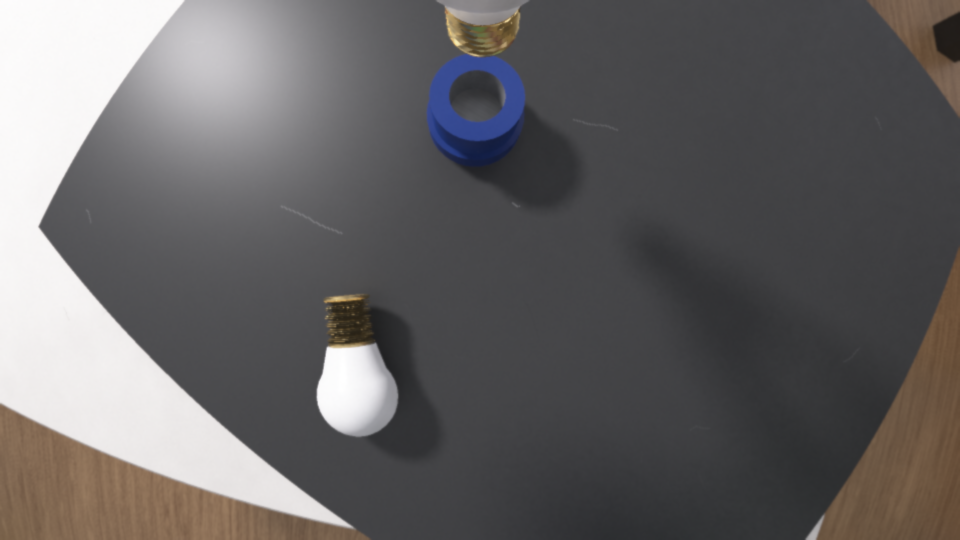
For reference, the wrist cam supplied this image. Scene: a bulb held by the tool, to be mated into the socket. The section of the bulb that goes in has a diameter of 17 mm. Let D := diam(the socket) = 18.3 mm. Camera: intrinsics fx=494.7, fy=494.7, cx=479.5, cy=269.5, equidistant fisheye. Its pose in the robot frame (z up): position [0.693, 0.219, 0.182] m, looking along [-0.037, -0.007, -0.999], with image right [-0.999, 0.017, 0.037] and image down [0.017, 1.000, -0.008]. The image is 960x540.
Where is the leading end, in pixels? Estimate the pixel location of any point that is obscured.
(482, 28)
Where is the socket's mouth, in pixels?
(477, 95)
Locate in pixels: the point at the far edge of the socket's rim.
(479, 70)
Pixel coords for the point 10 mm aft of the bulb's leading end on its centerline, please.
(482, 7)
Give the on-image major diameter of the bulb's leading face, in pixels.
64 px
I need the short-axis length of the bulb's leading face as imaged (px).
54 px
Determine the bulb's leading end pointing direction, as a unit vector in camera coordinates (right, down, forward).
[0.01, 0.01, 1.00]
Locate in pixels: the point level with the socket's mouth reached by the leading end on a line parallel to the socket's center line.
(477, 92)
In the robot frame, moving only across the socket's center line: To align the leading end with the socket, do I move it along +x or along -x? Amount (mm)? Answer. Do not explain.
0.0 mm
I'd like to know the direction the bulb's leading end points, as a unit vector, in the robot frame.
[-0.04, 0.01, -1.00]
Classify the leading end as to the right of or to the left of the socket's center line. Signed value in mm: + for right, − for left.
-0.1
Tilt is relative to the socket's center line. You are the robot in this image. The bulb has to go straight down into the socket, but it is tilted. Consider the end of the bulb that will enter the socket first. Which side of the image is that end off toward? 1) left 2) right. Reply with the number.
2
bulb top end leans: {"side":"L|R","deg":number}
{"side":"L","deg":2.5}
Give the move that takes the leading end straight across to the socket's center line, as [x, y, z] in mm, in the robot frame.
[0.0, 1.1, 0.0]
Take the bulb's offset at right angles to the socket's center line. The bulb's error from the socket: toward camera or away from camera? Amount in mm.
Away from camera, 1.1 mm.
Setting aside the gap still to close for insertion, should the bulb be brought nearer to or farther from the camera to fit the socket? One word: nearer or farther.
nearer
